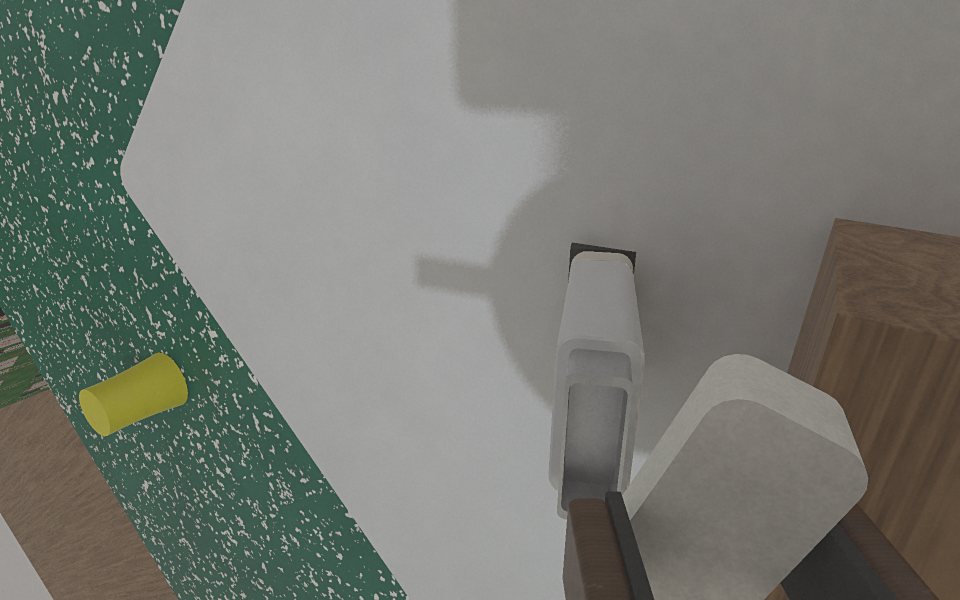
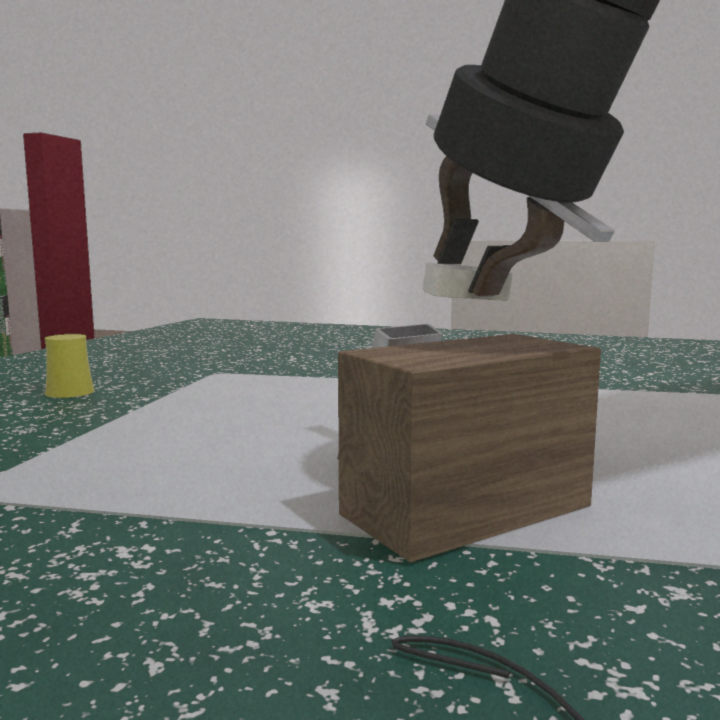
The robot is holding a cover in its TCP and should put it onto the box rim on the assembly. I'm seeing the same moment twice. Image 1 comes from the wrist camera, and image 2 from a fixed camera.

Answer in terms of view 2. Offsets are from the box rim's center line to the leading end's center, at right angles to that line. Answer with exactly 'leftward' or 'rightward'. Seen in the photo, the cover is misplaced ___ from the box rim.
rightward
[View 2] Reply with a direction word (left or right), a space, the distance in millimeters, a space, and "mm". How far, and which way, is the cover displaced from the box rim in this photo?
right 25 mm
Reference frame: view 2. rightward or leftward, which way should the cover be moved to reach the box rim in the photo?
leftward
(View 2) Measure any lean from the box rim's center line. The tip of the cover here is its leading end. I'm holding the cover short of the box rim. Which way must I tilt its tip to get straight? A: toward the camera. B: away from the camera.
B
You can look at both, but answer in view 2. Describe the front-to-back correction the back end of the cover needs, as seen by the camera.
Leaning toward the camera
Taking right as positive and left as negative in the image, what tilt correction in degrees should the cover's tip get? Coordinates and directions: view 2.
-6°
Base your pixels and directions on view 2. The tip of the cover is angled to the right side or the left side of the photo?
It is angled to the right side.
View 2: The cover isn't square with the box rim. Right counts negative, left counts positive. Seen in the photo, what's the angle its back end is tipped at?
6°
